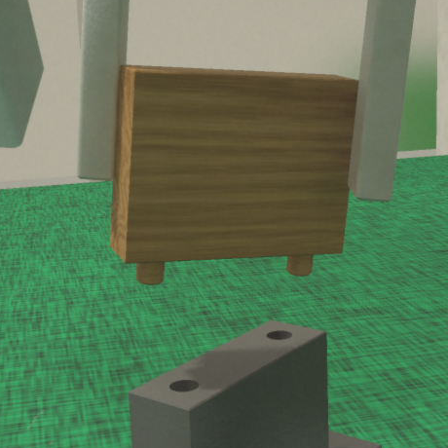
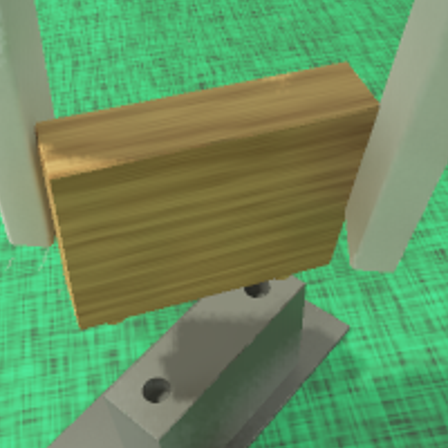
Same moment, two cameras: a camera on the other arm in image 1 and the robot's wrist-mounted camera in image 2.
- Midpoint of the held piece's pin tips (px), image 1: [227, 277]
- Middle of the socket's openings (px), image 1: [235, 358]
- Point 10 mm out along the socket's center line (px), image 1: [233, 323]
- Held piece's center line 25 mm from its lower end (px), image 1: [234, 184]
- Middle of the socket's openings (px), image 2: [209, 336]
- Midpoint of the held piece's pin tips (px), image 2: [198, 291]
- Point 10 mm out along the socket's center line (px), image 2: [207, 315]
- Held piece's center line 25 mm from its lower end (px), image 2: [203, 222]
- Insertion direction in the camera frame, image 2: [0.09, 0.60, 0.79]
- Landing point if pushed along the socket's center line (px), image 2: [204, 344]
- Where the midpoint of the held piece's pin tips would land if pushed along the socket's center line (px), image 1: [230, 362]
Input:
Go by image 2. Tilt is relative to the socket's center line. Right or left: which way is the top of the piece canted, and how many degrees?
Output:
Right, 6 degrees
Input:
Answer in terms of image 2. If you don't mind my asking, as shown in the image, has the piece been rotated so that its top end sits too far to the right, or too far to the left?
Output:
Its top end sits 6° too far to the right.
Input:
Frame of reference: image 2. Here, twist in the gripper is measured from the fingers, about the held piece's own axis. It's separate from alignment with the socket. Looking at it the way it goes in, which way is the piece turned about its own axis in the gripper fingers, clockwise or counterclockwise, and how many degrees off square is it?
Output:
23° counterclockwise
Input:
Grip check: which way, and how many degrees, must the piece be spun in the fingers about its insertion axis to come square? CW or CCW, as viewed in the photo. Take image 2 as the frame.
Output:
CW 23°
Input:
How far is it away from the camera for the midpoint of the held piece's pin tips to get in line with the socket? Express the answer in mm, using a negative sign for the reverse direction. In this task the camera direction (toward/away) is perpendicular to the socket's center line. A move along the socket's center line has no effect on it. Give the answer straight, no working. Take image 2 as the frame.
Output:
2.3
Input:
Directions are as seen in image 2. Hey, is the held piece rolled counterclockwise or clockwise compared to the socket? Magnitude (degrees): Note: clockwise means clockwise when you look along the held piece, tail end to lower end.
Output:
30° clockwise
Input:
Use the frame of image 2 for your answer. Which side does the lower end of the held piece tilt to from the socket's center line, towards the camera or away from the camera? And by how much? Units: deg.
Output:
2° away
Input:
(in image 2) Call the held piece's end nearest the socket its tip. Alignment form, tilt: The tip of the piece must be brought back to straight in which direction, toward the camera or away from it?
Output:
The tip must be brought back 2° toward the camera.
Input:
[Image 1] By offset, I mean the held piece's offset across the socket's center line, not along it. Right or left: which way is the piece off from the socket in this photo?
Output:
It's off to the left.
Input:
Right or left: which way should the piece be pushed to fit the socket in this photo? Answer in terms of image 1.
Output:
It should be pushed to the right.
